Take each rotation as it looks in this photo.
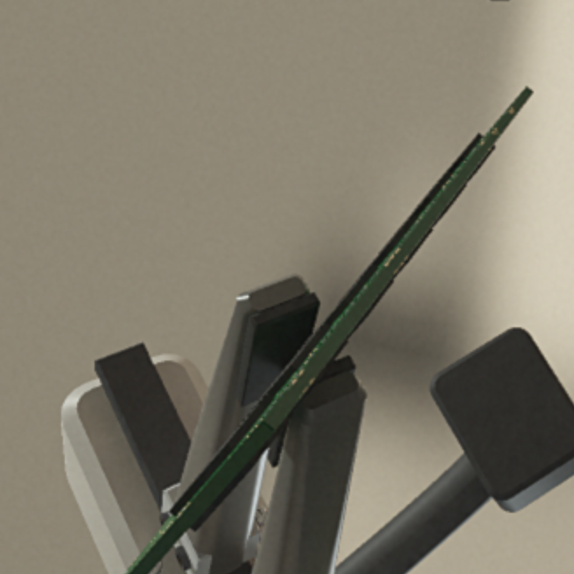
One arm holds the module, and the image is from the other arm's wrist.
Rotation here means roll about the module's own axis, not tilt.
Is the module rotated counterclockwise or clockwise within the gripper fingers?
Counterclockwise
